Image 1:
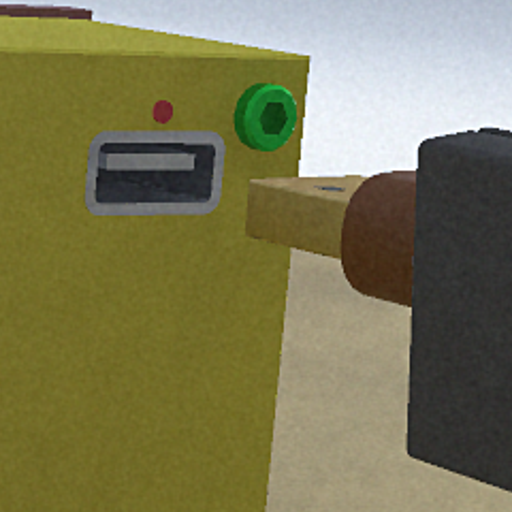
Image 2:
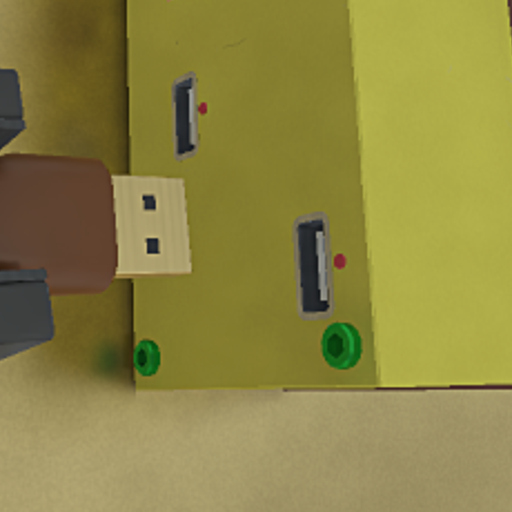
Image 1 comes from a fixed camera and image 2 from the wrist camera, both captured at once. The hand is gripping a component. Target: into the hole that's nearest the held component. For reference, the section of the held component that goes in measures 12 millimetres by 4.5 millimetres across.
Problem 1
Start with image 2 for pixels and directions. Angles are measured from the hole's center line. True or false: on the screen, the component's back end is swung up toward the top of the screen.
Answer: False

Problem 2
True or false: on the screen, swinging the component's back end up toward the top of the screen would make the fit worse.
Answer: False

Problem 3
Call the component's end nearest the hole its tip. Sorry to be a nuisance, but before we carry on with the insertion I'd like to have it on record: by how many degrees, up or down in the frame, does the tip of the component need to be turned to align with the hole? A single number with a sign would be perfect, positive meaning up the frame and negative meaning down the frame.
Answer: -3°

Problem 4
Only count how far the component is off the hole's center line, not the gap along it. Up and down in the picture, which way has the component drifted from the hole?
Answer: Up

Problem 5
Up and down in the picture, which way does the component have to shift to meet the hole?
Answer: Down

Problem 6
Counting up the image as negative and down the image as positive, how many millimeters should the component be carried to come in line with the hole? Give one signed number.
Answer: +3.8 mm
